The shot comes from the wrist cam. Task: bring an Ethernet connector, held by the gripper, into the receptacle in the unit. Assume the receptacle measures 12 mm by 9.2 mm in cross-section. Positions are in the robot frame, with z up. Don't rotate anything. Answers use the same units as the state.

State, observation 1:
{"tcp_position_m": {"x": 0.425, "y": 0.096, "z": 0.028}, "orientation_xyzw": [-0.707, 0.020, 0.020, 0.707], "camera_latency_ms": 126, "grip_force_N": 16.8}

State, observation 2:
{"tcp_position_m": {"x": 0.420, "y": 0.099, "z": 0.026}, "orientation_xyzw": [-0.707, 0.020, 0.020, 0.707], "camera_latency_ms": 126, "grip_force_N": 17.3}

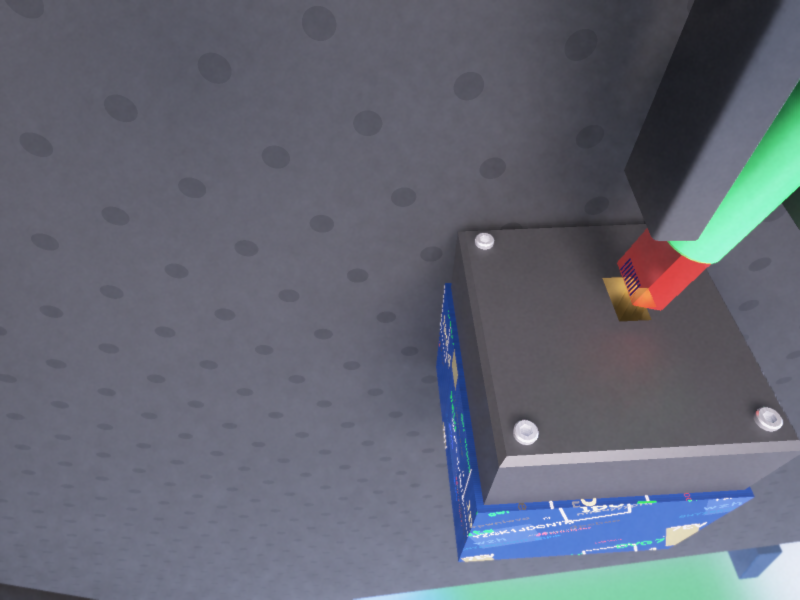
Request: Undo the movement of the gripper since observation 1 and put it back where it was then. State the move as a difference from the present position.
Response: {"x": 0.005, "y": -0.003, "z": 0.002}
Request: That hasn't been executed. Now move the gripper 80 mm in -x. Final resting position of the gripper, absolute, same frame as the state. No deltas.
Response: {"x": 0.340, "y": 0.099, "z": 0.026}
